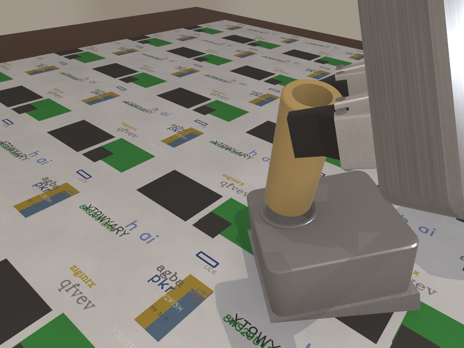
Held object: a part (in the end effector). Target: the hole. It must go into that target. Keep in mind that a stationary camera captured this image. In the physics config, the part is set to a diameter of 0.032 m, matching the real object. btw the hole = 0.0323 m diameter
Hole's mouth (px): [288, 207]
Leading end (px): [288, 197]
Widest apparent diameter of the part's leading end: 48 px
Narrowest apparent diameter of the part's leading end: 35 px
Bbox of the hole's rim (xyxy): [265, 192, 312, 223]
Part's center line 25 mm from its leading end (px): [294, 171]
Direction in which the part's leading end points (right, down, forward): [-0.04, 0.69, 0.72]
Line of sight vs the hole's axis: 49°
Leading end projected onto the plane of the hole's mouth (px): [288, 207]
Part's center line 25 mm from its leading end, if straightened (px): [286, 167]
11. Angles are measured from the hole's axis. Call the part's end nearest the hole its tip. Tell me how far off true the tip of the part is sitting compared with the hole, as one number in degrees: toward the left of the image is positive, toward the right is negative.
11°
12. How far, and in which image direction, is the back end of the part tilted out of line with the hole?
11° to the right
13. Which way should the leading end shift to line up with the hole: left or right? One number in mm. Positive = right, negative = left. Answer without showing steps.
-0.1
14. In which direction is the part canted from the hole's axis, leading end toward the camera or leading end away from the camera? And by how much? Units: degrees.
10° away
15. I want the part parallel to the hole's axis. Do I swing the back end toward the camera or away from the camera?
Away
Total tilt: 15°
